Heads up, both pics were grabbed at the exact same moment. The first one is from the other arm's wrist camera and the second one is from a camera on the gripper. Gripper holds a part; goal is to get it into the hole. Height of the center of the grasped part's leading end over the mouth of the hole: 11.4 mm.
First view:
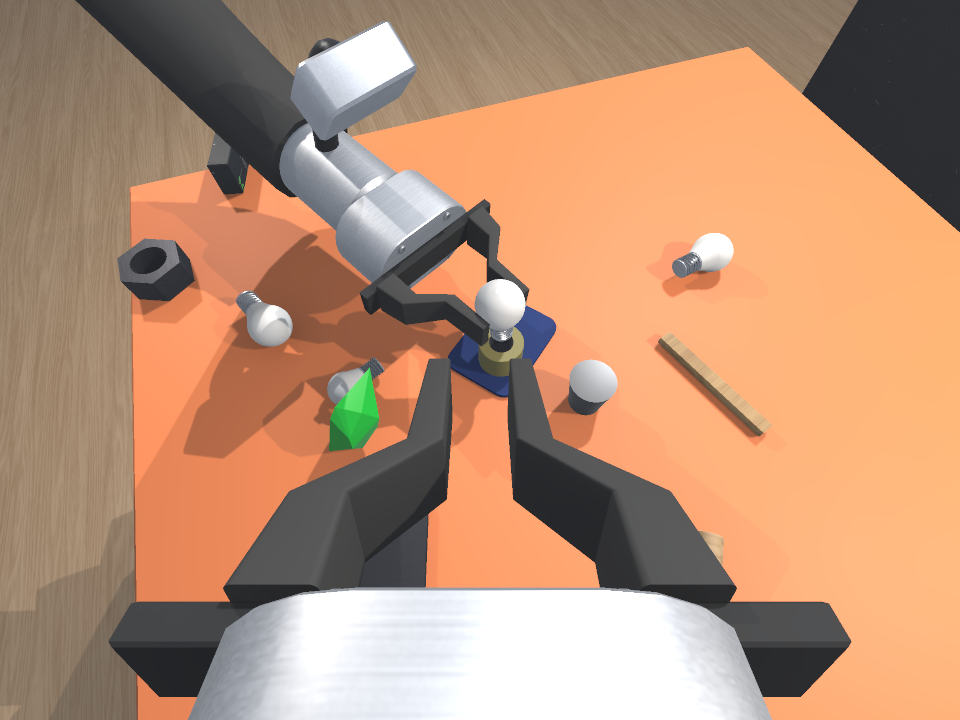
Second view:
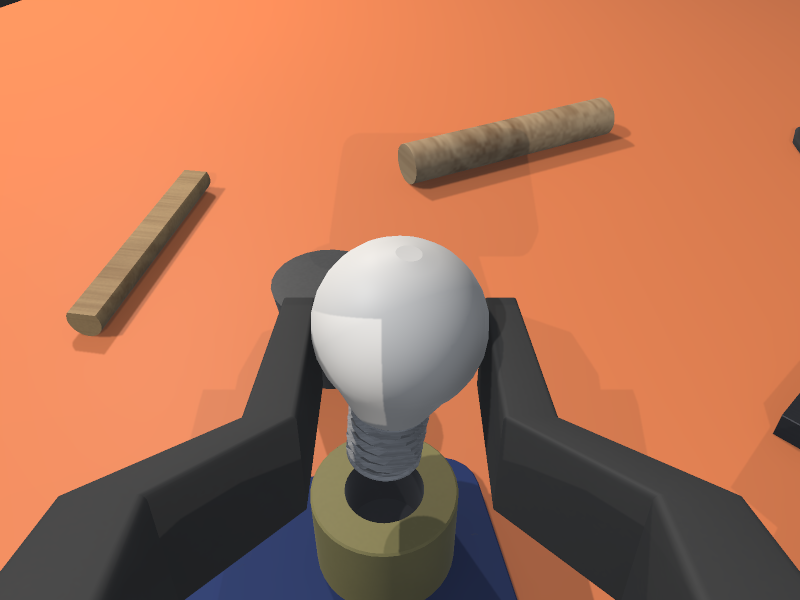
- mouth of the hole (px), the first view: (501, 341)
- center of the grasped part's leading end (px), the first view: (501, 331)
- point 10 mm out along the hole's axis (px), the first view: (501, 333)
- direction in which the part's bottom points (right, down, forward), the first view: [0.07, 0.42, 0.90]
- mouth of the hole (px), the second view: (384, 488)
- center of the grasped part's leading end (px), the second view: (383, 451)
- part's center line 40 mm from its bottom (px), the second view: (406, 276)
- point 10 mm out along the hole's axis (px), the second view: (383, 455)
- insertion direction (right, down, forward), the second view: [0.00, 0.77, 0.63]
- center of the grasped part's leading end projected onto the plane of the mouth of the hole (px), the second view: (384, 489)
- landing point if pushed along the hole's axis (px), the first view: (500, 341)

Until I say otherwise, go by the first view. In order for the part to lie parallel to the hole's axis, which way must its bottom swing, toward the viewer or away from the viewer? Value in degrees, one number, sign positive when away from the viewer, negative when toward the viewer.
-4

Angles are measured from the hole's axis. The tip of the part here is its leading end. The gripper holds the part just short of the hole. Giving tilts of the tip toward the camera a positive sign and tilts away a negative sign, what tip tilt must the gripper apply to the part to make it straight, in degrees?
+4°

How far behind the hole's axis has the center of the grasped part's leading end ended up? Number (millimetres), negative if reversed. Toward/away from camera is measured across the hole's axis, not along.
+0.2

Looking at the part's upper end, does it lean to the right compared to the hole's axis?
no

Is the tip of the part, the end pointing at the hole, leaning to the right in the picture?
Yes
